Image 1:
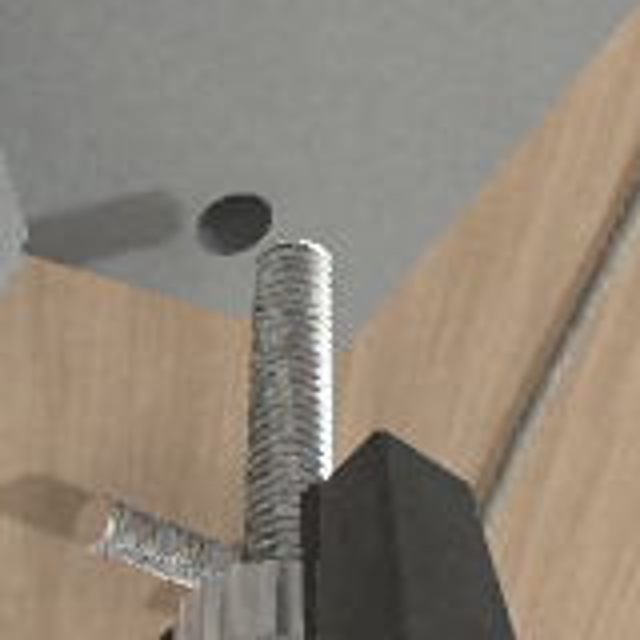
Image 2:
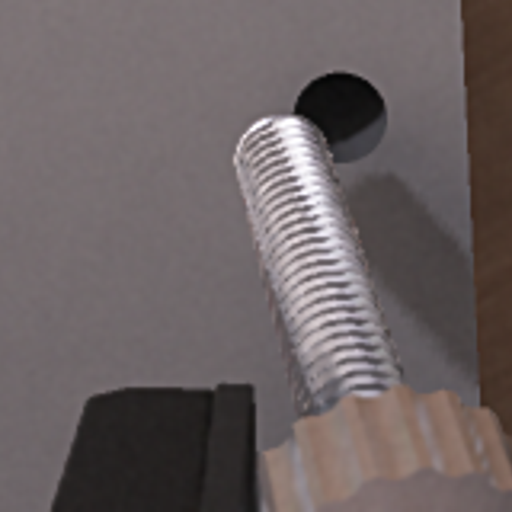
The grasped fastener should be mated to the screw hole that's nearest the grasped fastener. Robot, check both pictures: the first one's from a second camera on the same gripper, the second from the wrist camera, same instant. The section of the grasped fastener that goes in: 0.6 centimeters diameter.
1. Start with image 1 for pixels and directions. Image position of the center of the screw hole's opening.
[234, 224]

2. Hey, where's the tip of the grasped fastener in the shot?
[293, 263]

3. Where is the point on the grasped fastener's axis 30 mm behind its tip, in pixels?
[285, 595]

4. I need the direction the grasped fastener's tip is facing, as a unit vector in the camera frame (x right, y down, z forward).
[0.03, -0.84, 0.54]

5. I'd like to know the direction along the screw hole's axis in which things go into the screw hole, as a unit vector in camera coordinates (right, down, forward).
[-0.28, -0.79, 0.54]

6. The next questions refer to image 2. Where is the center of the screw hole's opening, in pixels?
[340, 117]

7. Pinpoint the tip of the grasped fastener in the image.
[280, 152]

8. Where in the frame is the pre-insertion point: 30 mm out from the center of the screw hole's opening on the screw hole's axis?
[319, 300]

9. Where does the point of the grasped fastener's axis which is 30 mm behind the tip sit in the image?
[375, 481]

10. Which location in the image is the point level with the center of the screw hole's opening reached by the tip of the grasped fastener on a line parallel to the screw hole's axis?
[288, 114]

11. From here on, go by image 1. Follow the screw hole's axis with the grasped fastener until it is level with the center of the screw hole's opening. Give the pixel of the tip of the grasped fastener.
[263, 193]

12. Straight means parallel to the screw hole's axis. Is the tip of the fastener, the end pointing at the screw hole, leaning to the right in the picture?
Yes

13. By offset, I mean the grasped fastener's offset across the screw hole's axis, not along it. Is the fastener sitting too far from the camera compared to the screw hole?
No

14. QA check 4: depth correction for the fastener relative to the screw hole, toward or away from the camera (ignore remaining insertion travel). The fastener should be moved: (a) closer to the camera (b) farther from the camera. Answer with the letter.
b

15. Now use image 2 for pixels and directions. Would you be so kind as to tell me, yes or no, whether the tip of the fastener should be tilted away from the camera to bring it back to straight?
Yes

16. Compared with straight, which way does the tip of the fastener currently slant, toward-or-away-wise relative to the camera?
Toward the camera
